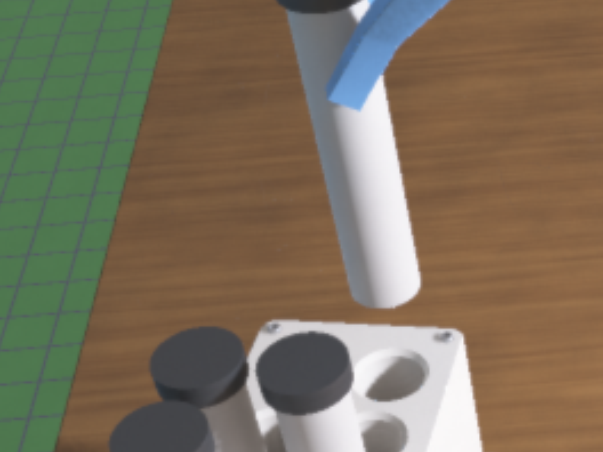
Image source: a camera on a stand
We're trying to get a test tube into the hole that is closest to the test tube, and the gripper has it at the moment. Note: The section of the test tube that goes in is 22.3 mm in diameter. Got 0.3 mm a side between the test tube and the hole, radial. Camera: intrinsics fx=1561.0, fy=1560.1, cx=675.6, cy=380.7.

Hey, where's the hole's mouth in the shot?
(390, 374)
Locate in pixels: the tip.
(386, 288)
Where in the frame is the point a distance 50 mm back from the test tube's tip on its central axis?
(359, 160)
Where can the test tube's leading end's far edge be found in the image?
(381, 269)
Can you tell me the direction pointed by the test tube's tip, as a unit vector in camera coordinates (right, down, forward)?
[0.03, 0.72, 0.69]
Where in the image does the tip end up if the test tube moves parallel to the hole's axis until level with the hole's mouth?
(406, 385)
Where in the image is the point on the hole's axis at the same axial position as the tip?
(369, 277)
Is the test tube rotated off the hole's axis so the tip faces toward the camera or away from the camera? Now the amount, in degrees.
0.0°
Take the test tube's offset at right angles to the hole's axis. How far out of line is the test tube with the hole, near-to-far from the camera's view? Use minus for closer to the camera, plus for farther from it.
-7.0 mm
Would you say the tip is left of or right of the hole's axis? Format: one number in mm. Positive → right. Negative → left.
4.5
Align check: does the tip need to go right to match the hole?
no
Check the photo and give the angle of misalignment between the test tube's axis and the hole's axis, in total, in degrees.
0.0°
